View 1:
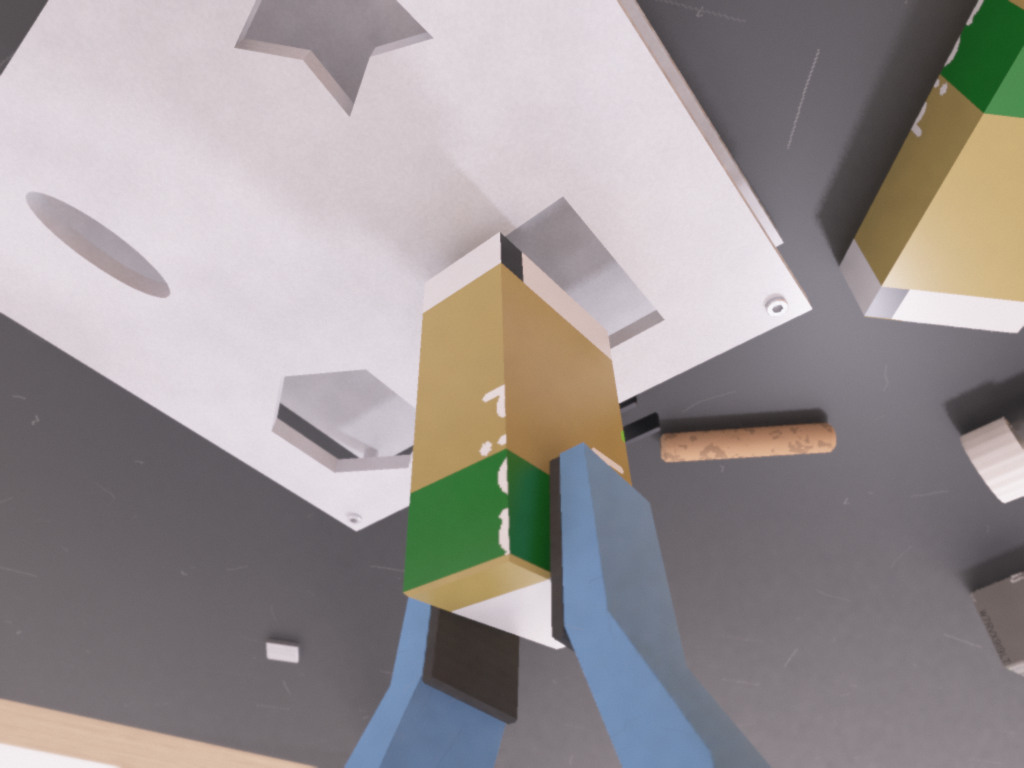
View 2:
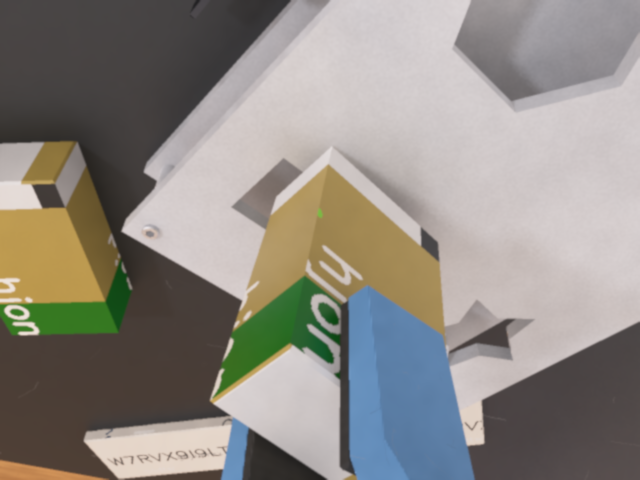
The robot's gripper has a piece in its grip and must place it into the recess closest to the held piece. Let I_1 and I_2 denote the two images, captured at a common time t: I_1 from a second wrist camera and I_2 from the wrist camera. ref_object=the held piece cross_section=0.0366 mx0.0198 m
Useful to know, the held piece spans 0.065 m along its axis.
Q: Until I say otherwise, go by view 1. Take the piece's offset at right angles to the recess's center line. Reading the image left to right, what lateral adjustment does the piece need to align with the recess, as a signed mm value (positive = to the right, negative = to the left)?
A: +11.7 mm
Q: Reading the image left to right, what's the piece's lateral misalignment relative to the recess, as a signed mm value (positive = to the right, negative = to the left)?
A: -11.7 mm
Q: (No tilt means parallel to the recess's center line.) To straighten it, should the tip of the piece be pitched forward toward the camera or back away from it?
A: The tip should be pitched back away from the camera.
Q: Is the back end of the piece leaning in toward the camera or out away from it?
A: away
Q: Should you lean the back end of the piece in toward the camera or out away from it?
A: toward
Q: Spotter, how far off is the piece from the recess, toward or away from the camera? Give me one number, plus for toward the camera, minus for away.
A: -2.6 mm
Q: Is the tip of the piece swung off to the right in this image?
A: No.
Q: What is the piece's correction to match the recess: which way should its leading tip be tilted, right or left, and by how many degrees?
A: Right, 5 degrees
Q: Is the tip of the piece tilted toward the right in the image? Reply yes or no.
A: no
